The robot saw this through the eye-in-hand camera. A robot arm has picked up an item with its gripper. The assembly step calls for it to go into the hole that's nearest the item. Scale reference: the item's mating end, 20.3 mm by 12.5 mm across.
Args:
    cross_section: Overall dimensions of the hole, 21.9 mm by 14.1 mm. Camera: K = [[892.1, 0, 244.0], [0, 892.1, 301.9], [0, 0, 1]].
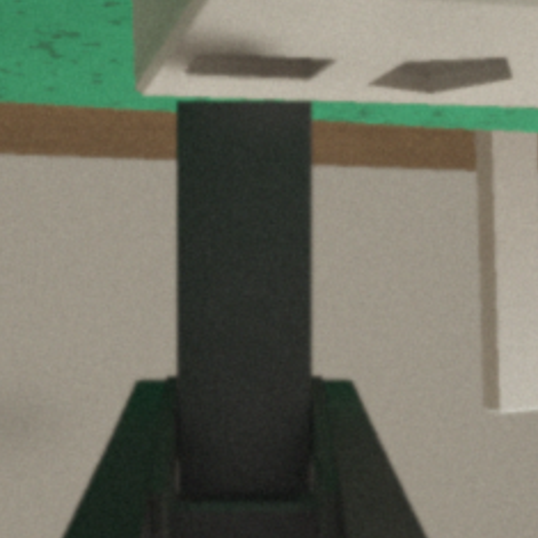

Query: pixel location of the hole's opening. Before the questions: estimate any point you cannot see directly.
[257, 68]
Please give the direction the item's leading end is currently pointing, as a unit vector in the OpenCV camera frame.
[0.00, -1.00, -0.01]
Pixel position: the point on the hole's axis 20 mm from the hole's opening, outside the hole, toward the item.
[260, 193]
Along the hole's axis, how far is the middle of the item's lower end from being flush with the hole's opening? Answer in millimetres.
7.5 mm
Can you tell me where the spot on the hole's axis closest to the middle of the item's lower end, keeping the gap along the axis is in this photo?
[258, 115]
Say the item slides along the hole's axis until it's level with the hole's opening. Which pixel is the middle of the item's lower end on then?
[243, 61]
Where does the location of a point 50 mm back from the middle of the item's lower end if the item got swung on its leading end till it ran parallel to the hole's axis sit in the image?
[254, 430]
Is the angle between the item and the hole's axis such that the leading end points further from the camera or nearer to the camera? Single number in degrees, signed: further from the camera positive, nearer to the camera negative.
0
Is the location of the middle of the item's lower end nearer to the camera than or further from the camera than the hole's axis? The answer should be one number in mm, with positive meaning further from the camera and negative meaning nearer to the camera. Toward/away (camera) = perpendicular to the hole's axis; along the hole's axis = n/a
-4.7
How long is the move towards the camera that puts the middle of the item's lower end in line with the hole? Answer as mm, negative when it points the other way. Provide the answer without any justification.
-4.7
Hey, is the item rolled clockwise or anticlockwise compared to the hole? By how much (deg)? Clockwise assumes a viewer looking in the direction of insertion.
anticlockwise, 16°
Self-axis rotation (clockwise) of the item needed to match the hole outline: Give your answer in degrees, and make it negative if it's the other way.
16
